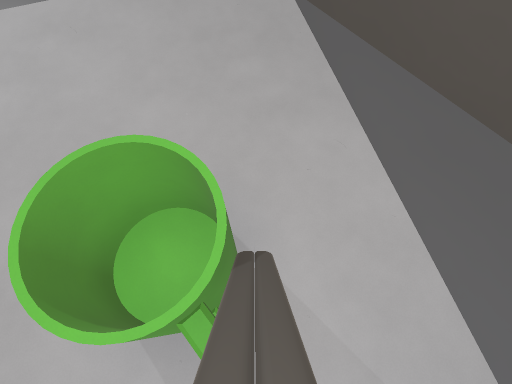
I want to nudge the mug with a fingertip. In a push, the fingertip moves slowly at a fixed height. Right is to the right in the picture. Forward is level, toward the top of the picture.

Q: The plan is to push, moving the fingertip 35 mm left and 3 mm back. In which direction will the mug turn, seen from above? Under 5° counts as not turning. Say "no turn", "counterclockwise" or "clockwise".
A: clockwise
